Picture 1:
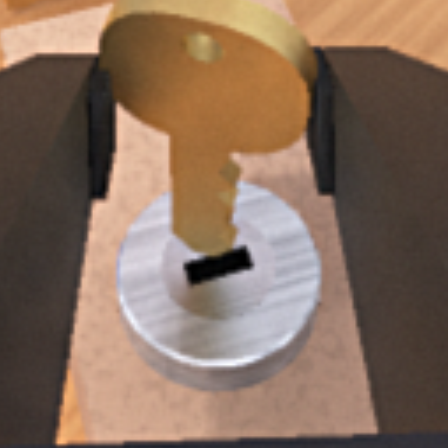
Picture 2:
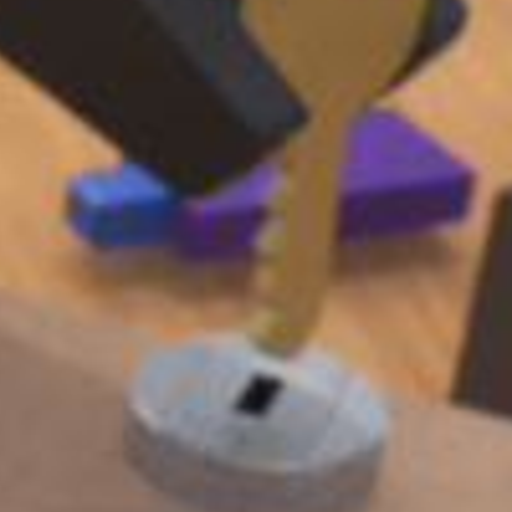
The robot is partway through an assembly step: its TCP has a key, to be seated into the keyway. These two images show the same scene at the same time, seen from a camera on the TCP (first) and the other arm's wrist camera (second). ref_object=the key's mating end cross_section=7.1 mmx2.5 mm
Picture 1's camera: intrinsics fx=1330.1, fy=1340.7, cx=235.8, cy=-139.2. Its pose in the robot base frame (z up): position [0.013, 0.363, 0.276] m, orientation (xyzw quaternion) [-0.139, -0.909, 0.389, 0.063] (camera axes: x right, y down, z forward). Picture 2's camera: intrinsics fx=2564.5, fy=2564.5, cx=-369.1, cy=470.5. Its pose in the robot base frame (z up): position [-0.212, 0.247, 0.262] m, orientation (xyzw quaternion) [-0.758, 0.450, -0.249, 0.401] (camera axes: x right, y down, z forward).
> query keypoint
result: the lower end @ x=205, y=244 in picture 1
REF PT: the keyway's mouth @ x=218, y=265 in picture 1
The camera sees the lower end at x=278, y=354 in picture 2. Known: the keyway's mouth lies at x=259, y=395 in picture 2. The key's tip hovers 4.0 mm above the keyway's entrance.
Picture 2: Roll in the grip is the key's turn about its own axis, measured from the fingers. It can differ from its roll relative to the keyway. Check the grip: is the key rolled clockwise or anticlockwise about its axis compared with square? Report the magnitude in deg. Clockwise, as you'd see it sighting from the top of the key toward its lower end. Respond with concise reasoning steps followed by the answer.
Across its lower end, its midline runs from x=268, y=357 to x=287, y=351
Square in the fingers, that would run from x=271, y=358 to x=284, y=349
So it's rolled about 18° clockwise
Final answer: clockwise, 18°
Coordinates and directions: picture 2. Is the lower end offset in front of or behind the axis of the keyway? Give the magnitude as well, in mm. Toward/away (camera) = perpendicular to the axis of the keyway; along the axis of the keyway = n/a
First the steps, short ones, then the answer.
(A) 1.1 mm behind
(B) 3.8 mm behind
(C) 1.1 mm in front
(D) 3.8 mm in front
Picture 2: lower end at x=278, y=354, keyway at x=259, y=395
Picture 1: lower end at x=205, y=244, keyway at x=218, y=265
Let g be the gap along the axis, d the offset away from picture 2's camera, and s the offset to the right in picture 2
s ≈ 1.0 mm
In picture 2 it looks 3.9 mm out along the axis: 0.86 g + 0.51 d = 3.9
In picture 1 it looks -1.4 mm across the axis (right is positive): -0.88 d - 0.47 s = -1.4
Solving: g = 3.9 mm, d = 1.1 mm
Final answer: A
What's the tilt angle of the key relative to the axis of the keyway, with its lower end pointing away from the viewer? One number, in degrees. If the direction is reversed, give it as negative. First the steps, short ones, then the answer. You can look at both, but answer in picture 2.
Lower end at x=278, y=354
30 mm back along its center line: x=315, y=43
If it were straight, that would be at x=334, y=47
The difference has a component of 1.8 px away from the viewer
At about 4.76 px/mm, that's 1.8 / 4.76 = 0.4 mm
Its top leans asin(0.4 / 30) = 1° that way, so its lower end points toward the viewer
Final answer: -1
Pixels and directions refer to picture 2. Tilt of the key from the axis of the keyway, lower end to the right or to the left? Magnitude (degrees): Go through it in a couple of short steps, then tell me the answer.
Lower end at x=278, y=354
30 mm back along its center line: x=315, y=43
If it were straight, that would be at x=334, y=47
The difference has a component of 19.2 px to the left
At about 12.24 px/mm, that's 19.2 / 12.24 = 1.6 mm
Its top leans asin(1.6 / 30) = 3° that way, so its lower end points to the right
Final answer: right, 3°
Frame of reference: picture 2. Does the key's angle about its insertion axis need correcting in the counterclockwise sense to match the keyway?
Yes.
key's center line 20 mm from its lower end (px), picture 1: x=206, y=148
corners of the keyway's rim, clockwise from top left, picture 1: x=182, y=263, x=246, y=244, x=254, y=268, x=189, y=286
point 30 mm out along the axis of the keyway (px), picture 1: x=217, y=106
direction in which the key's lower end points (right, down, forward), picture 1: [-0.02, 0.69, 0.73]
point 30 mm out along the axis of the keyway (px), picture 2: x=313, y=94
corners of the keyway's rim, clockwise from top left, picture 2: x=255, y=371, x=287, y=380, x=263, y=419, x=230, y=410
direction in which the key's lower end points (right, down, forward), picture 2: [0.03, 0.85, 0.53]
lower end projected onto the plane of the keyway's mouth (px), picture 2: x=271, y=391
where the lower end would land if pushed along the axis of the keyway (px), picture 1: x=206, y=262
